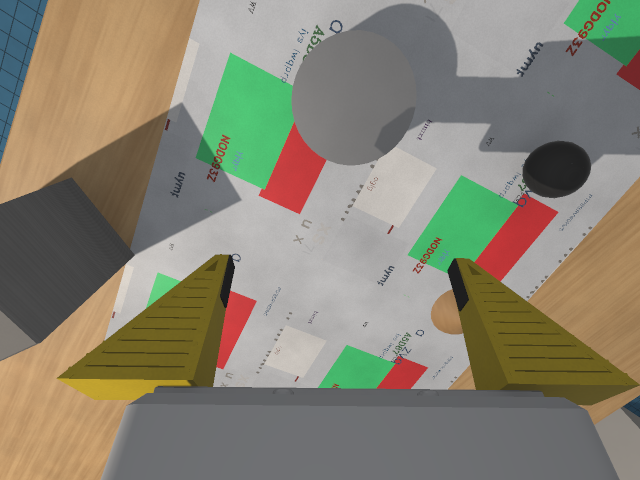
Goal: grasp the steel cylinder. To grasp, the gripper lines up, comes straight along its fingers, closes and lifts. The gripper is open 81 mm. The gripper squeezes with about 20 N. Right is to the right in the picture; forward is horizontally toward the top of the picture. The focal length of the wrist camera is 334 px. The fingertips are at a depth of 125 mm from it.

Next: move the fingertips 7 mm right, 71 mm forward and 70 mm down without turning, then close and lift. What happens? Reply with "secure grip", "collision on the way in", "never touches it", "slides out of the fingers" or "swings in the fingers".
slides out of the fingers

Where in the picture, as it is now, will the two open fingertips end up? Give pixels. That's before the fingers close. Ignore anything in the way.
(266, 57) and (436, 61)

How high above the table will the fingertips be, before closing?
29 mm

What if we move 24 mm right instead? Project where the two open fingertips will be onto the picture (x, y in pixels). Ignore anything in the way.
(299, 260) and (515, 264)

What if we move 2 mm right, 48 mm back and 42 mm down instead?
(265, 301) and (412, 303)

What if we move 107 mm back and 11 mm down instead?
(259, 426) and (410, 428)

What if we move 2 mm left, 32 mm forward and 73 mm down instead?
(254, 142) and (406, 145)
